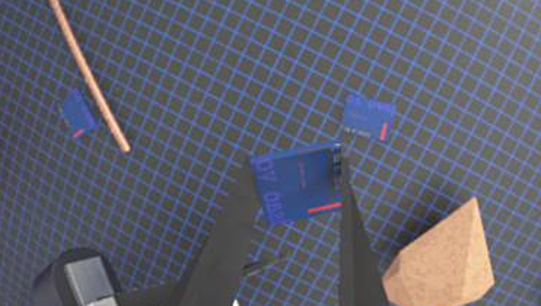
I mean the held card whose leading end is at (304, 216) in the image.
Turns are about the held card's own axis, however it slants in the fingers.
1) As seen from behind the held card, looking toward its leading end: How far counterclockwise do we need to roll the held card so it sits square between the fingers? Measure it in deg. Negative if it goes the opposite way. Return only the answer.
-16
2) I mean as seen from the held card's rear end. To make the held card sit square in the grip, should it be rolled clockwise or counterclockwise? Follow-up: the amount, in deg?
clockwise, 16°
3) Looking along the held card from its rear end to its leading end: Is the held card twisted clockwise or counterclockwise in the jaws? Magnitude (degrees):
counterclockwise, 16°
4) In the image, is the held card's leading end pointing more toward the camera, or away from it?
away
